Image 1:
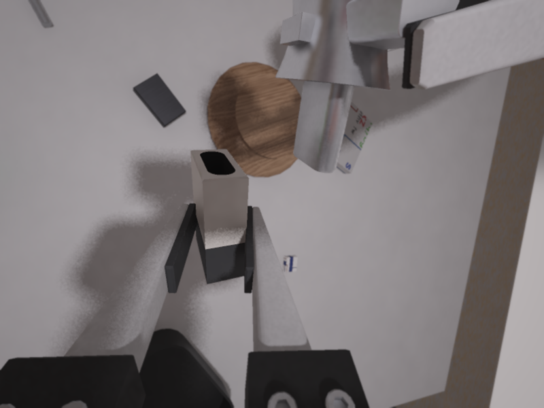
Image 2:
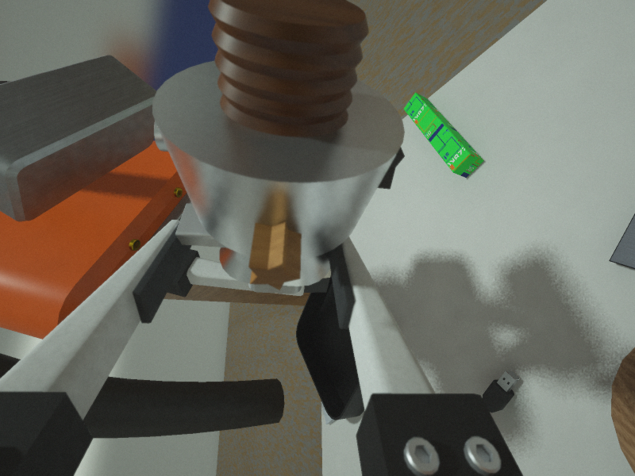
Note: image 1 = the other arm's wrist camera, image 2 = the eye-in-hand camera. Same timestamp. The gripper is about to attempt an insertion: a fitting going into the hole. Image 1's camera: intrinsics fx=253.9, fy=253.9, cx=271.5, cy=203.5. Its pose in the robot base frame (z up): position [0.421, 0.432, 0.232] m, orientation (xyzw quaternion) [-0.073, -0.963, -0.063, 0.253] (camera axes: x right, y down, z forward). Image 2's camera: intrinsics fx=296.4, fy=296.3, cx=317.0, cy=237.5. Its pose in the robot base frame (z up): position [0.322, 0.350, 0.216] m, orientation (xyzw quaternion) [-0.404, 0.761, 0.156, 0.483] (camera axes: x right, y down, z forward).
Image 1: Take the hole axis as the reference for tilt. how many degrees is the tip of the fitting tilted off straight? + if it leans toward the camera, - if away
+3°

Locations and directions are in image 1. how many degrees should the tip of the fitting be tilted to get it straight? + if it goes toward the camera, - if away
-3°

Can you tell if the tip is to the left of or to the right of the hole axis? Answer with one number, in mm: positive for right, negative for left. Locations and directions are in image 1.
27

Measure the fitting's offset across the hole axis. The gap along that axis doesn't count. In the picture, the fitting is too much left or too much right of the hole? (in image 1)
Too much right

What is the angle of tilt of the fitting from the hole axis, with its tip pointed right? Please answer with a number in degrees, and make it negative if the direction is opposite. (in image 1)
-1

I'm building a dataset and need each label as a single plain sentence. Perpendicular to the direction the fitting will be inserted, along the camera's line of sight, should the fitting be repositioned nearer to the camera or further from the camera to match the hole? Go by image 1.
It should be repositioned further from the camera.

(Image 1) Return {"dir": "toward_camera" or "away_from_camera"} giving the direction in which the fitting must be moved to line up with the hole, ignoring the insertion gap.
{"dir": "away_from_camera"}

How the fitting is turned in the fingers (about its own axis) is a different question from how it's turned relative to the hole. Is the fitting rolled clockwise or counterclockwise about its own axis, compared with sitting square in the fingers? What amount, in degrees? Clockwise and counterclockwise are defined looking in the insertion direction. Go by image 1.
0 degrees

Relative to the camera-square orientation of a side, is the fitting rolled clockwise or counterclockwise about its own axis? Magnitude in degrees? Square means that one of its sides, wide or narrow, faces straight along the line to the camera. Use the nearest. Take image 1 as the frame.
30 degrees counterclockwise

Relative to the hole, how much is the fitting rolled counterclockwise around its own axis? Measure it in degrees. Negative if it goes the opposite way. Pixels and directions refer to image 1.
-3
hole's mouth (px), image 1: (216, 161)
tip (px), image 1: (312, 162)
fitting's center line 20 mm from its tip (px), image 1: (326, 82)
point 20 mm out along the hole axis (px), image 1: (215, 85)
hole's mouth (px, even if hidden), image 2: (306, 238)
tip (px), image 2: (275, 286)
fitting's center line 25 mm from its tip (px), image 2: (277, 243)
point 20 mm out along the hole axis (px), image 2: (310, 203)
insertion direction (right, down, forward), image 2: [-0.10, 0.64, 0.76]
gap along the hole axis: 3 mm
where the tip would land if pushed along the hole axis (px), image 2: (275, 290)
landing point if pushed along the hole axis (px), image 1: (310, 172)

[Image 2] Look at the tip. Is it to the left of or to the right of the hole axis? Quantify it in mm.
11 mm left
